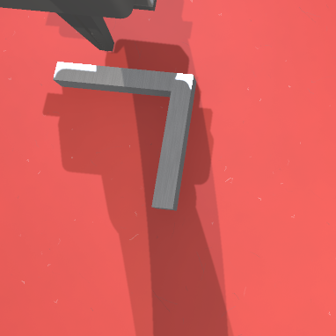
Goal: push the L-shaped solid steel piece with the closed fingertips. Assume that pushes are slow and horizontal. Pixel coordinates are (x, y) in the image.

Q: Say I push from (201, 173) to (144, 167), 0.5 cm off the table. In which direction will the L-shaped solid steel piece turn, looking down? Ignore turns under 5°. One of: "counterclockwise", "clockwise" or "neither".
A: clockwise
